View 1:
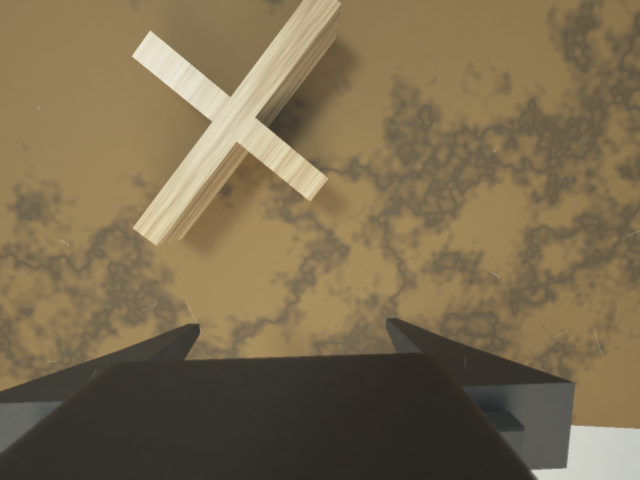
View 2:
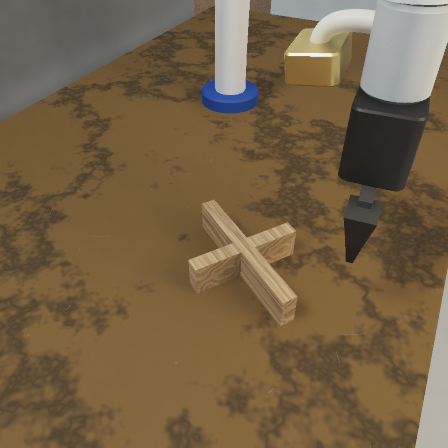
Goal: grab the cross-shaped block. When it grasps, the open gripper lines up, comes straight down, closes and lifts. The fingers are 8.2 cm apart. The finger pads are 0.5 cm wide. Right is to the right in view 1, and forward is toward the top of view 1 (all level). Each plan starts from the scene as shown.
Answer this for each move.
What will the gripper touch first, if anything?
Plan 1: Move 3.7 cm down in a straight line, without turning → Nothing
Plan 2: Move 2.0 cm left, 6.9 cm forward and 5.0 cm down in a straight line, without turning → The cross-shaped block
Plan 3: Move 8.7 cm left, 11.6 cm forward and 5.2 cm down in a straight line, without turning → The cross-shaped block
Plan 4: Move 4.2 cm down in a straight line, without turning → Nothing
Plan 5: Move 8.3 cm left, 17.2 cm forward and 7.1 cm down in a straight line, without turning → The cross-shaped block
